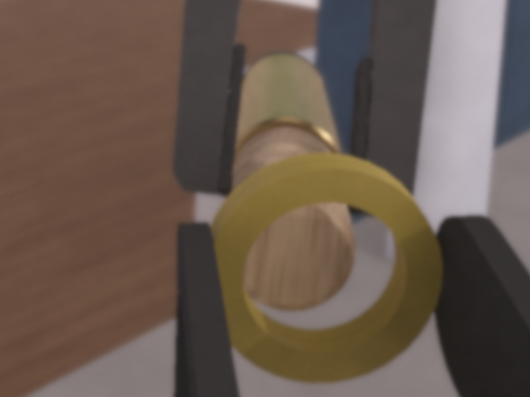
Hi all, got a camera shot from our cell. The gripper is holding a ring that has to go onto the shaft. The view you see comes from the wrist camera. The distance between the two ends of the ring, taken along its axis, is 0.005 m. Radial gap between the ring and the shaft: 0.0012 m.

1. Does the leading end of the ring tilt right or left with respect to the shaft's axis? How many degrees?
Left, 8 degrees

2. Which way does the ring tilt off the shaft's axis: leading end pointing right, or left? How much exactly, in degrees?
Left, 8 degrees

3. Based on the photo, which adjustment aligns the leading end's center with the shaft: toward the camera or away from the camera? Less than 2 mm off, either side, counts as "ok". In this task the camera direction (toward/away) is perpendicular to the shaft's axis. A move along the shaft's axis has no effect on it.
ok

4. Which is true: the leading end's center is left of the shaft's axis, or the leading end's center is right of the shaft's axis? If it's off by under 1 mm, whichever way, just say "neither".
Right

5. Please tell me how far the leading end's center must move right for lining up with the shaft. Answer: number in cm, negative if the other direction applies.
-0.33

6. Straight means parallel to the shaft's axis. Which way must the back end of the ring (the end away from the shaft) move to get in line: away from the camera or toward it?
Toward it

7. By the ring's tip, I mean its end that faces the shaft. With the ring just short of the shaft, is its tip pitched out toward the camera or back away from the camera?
Out toward the camera
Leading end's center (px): (316, 258)
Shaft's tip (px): (288, 251)
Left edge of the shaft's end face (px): (233, 253)
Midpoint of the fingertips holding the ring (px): (318, 260)
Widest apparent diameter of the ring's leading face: 227 px
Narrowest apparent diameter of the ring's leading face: 204 px
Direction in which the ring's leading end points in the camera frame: [-0.01, -0.21, 0.98]
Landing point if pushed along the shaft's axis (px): (315, 249)
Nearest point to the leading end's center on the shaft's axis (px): (288, 260)
